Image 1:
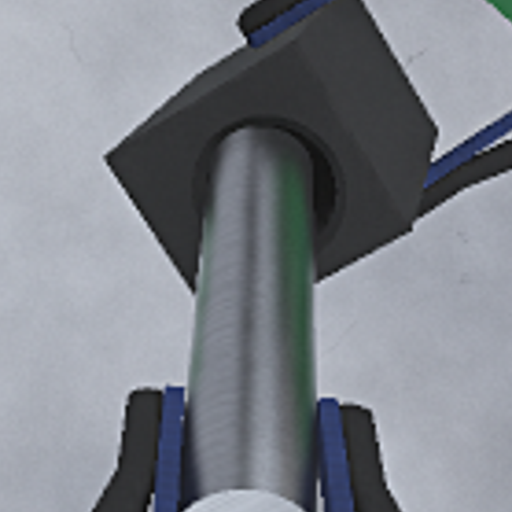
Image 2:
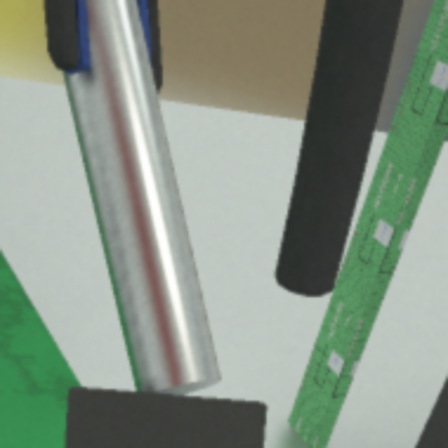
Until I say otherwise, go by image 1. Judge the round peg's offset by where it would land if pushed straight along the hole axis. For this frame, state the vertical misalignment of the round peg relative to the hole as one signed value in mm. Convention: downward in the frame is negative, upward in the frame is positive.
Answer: +3.6 mm

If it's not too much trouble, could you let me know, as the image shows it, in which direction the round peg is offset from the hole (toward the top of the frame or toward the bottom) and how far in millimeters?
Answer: Toward the top of the frame, 3.6 mm

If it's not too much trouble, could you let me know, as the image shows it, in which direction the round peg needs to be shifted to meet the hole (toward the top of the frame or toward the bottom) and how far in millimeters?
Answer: Toward the bottom of the frame, 3.6 mm

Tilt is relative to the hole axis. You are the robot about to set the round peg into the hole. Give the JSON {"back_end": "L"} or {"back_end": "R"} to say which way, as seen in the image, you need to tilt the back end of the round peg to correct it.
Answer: {"back_end": "L"}

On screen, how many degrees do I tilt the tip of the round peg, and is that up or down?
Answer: 15°, down

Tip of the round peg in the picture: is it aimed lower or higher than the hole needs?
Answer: higher
